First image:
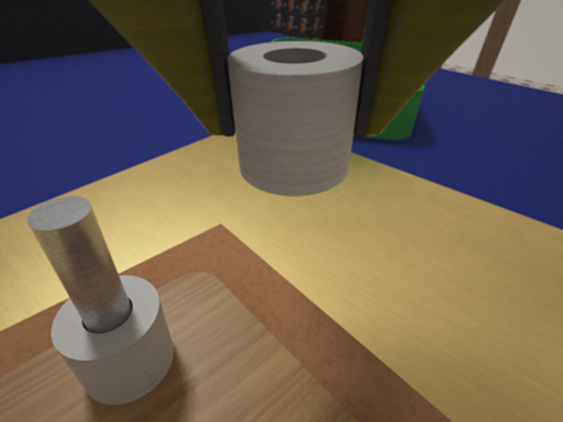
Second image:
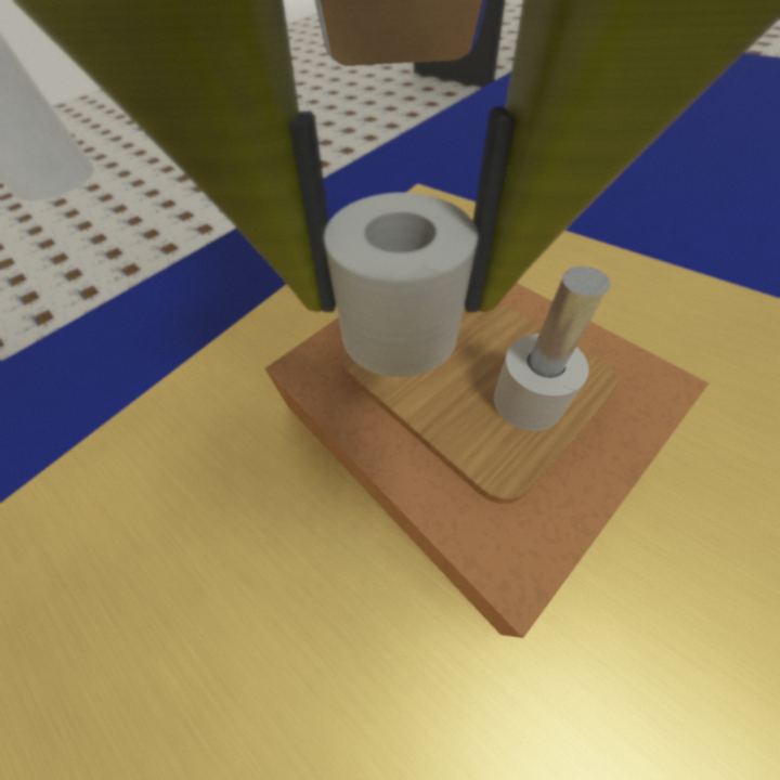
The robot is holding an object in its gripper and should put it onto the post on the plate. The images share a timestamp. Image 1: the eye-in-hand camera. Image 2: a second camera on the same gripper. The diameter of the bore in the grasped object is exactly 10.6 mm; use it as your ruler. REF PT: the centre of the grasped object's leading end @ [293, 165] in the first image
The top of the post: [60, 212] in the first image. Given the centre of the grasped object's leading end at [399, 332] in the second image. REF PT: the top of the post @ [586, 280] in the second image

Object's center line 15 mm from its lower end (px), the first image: [294, 92]
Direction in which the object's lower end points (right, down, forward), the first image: [0.02, 0.78, 0.62]
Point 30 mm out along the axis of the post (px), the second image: [666, 114]
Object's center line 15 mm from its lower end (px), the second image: [400, 267]
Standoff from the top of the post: 3 mm
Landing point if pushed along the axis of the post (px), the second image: [400, 341]
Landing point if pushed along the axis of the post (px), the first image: [293, 176]
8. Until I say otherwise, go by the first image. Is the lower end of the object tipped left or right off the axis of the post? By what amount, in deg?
3° right
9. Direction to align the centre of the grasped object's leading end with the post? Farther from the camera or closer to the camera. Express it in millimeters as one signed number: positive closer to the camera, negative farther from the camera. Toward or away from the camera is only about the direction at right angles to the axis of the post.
+1
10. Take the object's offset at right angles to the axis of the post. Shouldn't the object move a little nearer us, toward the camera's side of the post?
Yes
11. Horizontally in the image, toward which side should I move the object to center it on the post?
The left.
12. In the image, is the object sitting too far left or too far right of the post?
Right
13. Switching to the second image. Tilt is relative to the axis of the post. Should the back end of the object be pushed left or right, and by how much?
Left, 3°
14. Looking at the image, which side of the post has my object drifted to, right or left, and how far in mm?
Left, 34 mm
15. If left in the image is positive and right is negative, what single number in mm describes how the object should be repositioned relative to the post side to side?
-34 mm
